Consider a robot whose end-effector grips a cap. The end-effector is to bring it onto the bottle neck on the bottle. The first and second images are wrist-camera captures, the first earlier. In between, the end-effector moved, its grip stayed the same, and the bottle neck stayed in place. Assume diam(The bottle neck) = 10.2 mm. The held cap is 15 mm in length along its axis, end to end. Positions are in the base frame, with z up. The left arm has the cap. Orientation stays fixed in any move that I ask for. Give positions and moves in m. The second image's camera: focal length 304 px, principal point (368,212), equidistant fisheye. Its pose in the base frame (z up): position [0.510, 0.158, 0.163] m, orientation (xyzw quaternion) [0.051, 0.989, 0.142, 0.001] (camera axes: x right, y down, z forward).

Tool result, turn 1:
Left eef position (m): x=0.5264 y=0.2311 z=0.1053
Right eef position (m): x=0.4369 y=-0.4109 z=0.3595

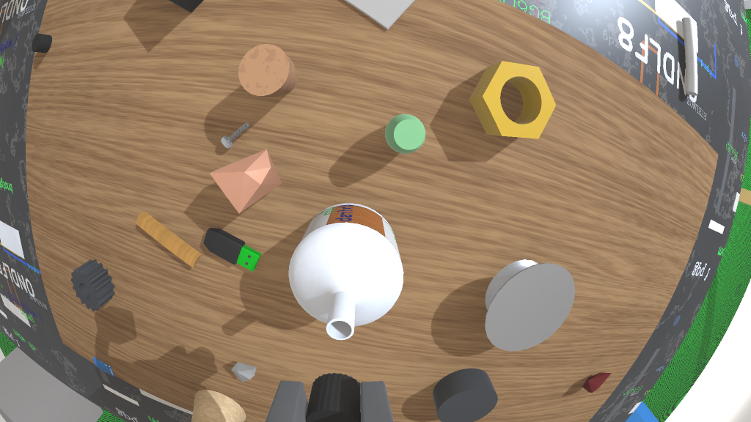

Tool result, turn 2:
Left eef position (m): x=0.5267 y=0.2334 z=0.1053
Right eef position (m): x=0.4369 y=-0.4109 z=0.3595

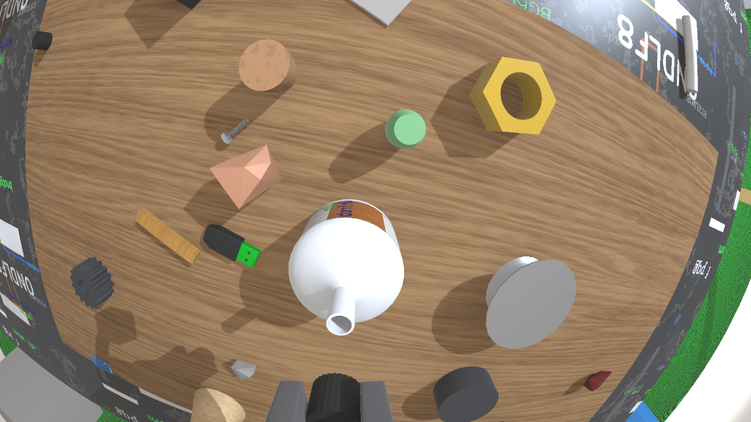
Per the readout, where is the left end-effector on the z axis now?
0.1053
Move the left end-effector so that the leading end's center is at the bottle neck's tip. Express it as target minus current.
x=-0.0009 y=-0.0099 z=-0.0221
